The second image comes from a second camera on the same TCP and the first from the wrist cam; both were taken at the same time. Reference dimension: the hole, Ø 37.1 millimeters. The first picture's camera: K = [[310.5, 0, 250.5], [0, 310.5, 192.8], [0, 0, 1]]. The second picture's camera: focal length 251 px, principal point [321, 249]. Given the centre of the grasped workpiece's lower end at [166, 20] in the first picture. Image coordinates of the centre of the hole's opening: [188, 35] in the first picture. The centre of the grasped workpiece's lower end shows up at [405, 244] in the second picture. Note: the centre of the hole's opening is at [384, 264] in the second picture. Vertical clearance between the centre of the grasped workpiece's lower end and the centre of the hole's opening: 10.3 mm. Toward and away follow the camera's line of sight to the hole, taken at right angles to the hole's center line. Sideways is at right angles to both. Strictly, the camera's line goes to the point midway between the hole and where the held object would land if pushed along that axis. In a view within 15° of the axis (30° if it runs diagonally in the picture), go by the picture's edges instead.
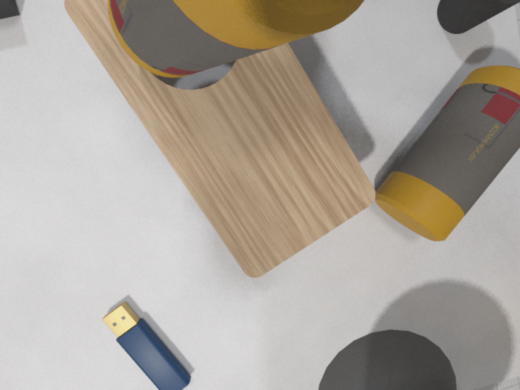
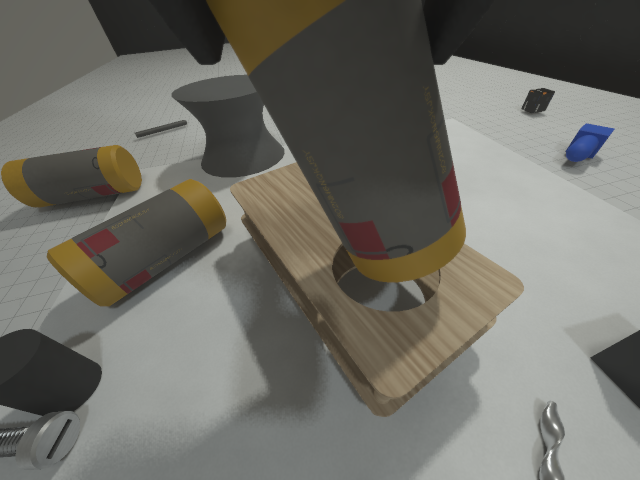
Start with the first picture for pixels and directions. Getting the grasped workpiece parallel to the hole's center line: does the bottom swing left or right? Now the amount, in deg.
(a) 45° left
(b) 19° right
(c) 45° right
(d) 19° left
b
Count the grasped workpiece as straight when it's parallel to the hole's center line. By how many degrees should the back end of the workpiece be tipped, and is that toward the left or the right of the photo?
19°, toward the left.
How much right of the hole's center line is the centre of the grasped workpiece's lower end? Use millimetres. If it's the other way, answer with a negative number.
-4.8
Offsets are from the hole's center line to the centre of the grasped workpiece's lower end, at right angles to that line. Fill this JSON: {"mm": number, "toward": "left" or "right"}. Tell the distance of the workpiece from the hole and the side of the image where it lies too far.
{"mm": 4.8, "toward": "left"}
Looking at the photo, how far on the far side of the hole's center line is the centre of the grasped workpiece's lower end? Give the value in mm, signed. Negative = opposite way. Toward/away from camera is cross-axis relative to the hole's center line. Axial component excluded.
2.6
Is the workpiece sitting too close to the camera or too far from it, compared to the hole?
Too far
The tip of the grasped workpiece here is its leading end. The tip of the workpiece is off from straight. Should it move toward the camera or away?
toward
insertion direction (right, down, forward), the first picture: [-0.06, -0.11, 0.99]
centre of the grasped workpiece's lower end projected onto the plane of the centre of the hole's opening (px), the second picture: [400, 265]
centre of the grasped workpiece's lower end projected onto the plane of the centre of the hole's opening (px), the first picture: [173, 33]
